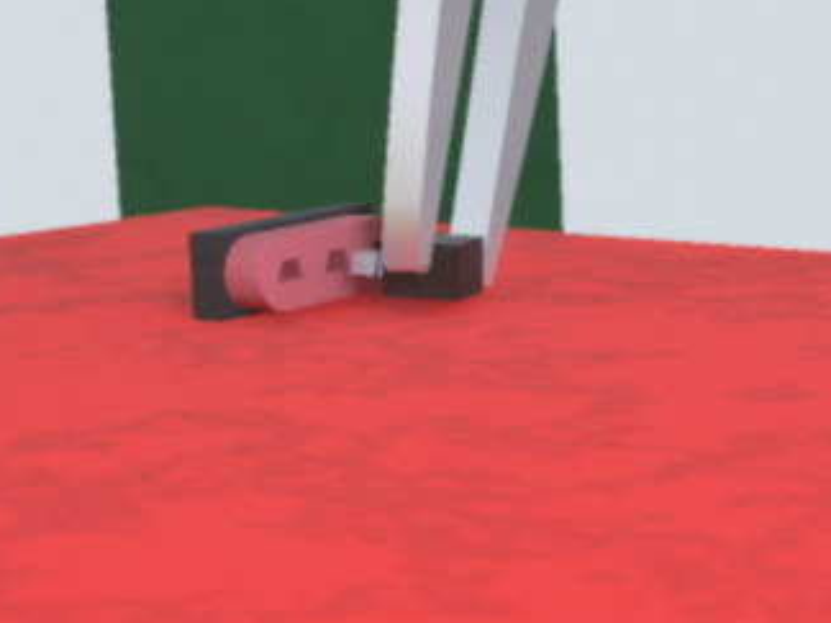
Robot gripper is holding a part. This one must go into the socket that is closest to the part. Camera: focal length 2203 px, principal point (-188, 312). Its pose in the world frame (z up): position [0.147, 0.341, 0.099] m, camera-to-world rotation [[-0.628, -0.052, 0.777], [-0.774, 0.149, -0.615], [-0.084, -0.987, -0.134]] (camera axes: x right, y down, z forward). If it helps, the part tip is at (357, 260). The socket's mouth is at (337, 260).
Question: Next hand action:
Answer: Tilt the part's tail end 12° toward the camera, pivoting on its leading end. Move the part 0.3 cm toward the camera. Then push it straight in.
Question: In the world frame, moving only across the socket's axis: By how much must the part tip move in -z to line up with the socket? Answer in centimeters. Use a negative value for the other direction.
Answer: 0.0
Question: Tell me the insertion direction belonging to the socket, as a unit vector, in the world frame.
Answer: [1.00, 0.00, 0.00]
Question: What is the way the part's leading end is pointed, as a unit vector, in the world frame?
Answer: [0.98, 0.20, 0.06]
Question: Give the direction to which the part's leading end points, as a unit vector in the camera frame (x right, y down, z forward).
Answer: [-0.77, -0.08, 0.63]
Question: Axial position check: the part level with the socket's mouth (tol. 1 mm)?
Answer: no
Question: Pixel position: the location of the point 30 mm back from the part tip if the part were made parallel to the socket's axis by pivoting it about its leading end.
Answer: (444, 264)
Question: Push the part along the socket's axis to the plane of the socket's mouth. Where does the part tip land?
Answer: (342, 260)
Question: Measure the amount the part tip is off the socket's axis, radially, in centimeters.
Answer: 0.3 cm
